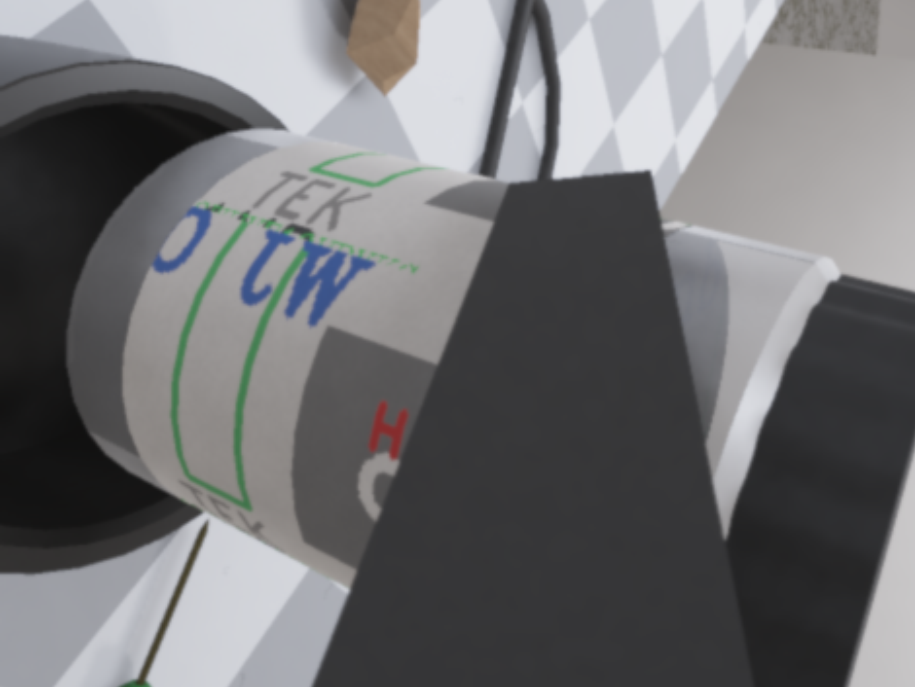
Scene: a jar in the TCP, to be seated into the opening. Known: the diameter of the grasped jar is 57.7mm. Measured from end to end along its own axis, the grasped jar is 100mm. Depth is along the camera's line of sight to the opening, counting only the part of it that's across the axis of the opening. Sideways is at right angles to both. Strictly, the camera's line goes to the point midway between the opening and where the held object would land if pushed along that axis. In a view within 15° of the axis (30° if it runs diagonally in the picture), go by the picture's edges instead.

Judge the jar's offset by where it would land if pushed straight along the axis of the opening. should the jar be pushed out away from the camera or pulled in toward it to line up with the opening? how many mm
pulled in toward the camera, 8.5 mm

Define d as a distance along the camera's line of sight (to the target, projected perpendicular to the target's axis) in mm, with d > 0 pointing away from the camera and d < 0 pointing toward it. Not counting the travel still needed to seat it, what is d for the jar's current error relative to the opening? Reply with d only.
8.5

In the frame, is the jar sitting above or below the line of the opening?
Above
